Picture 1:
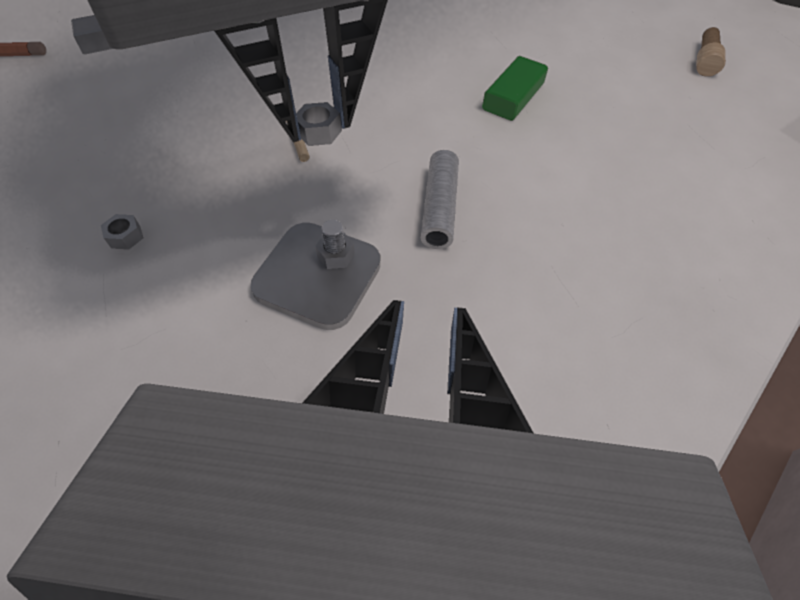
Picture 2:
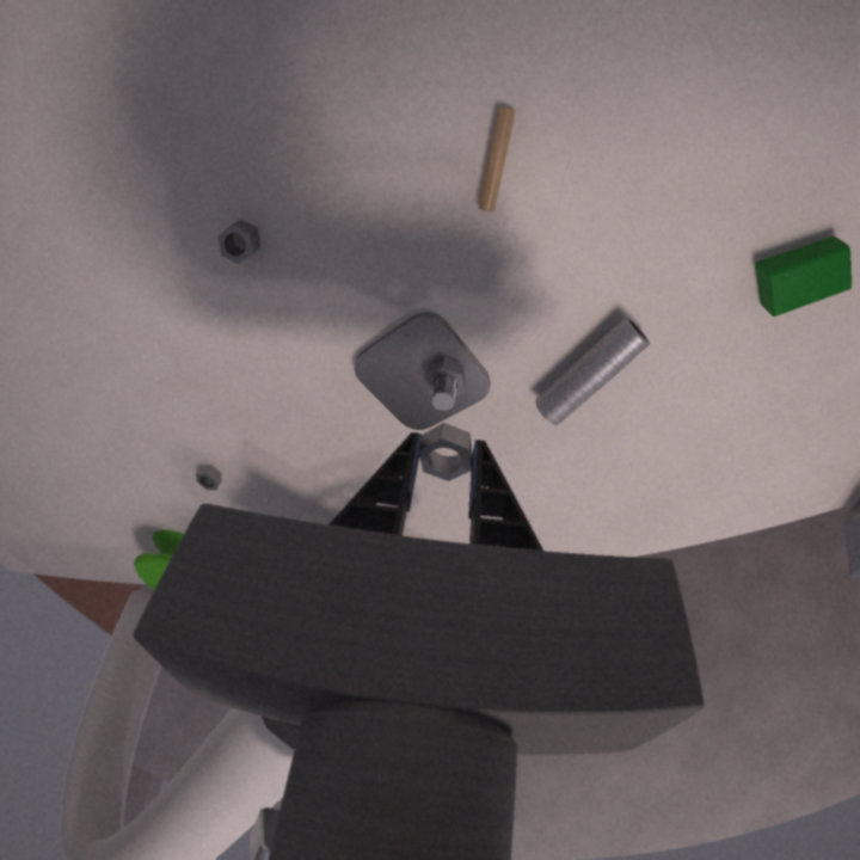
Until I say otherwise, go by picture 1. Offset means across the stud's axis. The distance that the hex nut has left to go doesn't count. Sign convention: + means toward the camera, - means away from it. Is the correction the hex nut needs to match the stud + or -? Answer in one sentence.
The correction is +.
